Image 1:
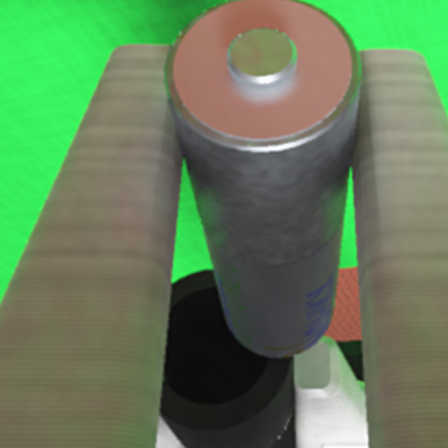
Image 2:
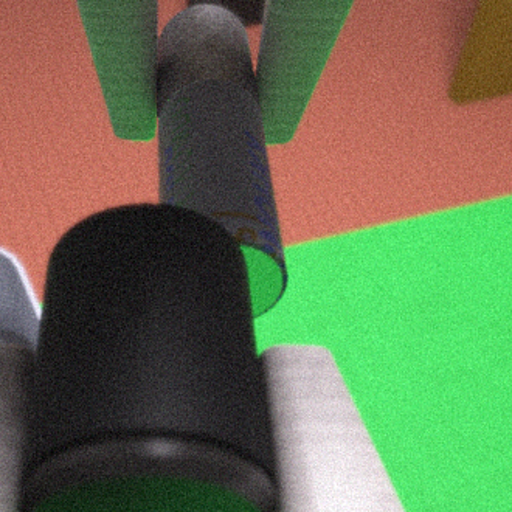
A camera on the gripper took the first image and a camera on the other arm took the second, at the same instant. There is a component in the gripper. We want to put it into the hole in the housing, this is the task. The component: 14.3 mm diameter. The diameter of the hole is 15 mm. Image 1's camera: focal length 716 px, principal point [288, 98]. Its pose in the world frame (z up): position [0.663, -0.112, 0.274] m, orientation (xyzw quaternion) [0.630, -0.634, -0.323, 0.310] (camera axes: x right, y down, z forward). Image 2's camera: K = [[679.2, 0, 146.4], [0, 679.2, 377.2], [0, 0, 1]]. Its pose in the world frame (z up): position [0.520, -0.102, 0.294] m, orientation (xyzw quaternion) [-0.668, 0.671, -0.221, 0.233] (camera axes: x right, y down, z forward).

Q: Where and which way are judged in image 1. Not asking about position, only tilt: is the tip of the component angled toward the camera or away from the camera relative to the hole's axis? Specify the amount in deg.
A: 0 deg
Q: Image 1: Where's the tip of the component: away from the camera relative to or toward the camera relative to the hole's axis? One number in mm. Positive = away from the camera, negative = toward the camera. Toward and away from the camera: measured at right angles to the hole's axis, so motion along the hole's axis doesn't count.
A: 2.4
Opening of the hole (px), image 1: [213, 343]
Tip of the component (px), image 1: [279, 301]
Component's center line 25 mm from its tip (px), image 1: [273, 216]
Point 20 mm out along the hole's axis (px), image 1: [194, 287]
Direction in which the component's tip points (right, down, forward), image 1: [0.01, 0.58, 0.82]
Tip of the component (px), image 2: [223, 287]
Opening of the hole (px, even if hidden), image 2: [146, 279]
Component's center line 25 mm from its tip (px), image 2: [211, 149]
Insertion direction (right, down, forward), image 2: [0.00, 0.81, -0.59]
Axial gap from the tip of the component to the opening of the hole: 2.9 mm
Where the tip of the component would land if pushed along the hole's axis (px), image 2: [225, 307]
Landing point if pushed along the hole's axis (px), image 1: [279, 309]
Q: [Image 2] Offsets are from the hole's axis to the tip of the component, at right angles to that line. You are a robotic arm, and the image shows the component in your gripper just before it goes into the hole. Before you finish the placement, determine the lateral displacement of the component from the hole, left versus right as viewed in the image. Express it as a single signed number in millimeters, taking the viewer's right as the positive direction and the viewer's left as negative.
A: +8.2 mm
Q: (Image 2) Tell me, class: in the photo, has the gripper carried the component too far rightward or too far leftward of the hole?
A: It has carried it too far rightward.
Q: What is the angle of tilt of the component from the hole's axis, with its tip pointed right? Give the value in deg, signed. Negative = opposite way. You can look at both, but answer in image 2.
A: 0
